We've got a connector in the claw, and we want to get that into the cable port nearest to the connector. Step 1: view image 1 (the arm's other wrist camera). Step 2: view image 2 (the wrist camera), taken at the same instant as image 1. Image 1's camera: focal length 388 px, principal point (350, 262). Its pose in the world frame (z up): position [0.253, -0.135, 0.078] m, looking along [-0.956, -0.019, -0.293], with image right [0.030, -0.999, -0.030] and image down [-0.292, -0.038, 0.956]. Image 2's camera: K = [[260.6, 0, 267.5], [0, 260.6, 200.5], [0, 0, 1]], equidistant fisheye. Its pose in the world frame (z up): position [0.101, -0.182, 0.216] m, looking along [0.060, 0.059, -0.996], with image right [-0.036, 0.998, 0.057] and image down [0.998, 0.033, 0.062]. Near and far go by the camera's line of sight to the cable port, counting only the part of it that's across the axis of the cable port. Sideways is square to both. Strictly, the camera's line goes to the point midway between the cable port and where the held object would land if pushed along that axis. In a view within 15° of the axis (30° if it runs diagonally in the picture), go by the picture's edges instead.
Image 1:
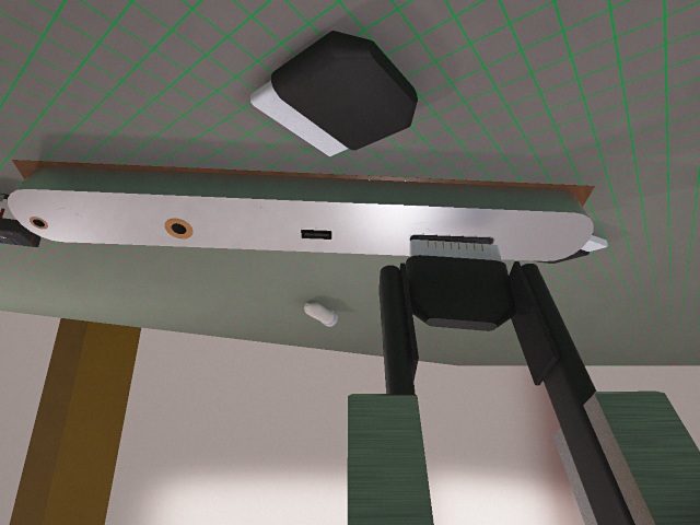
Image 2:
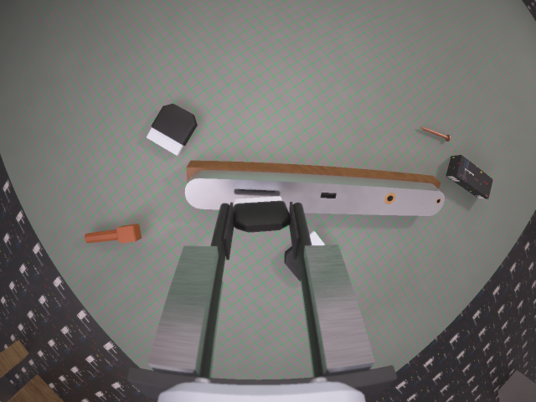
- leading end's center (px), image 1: (453, 245)
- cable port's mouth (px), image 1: (451, 240)
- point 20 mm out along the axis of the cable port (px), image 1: (460, 276)
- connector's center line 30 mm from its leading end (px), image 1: (459, 308)
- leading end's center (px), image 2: (258, 199)
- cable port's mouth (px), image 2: (256, 192)
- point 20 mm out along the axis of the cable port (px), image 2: (256, 206)
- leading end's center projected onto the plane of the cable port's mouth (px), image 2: (258, 195)
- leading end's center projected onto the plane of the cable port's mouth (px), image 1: (450, 234)

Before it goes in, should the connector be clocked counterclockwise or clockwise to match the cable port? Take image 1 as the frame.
clockwise

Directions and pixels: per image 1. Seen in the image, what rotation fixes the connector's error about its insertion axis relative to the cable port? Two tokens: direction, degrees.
clockwise 3

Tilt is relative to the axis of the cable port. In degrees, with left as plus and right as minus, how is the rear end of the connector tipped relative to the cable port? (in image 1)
+6°

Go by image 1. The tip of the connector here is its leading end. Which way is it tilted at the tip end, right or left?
right

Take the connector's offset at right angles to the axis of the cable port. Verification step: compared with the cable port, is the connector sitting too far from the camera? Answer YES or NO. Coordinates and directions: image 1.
NO
